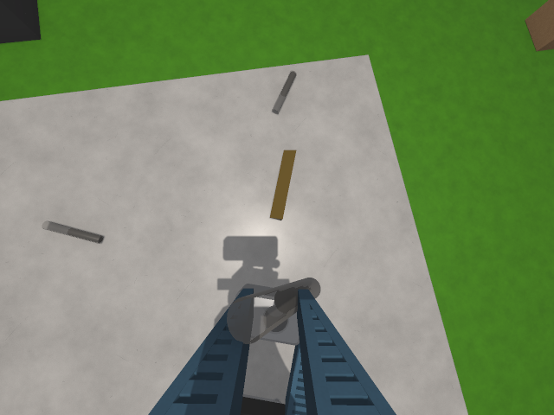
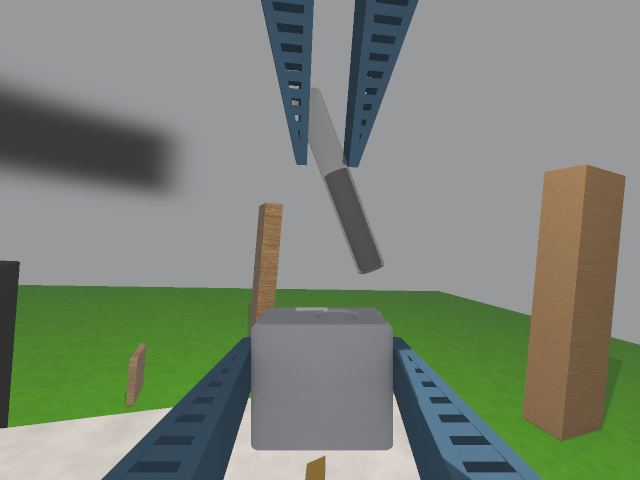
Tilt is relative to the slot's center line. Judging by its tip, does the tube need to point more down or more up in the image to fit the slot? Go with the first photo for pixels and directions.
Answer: up
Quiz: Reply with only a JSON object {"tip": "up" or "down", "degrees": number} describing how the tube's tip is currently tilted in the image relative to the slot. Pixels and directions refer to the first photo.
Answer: {"tip": "down", "degrees": 2}
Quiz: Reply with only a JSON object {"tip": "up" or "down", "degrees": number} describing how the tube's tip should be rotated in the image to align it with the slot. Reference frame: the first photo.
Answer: {"tip": "up", "degrees": 2}
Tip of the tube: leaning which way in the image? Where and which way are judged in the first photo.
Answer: Right
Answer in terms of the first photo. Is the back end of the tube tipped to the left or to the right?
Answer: left
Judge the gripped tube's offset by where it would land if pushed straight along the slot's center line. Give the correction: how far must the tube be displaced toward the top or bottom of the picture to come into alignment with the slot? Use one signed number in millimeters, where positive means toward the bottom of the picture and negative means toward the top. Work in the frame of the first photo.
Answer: +20.7 mm
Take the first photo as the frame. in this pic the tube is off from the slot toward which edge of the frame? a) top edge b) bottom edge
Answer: a
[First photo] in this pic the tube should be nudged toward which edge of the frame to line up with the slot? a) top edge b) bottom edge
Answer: b
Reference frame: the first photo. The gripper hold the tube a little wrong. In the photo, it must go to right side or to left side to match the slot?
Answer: Left side
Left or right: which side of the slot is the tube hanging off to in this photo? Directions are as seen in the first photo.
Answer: right
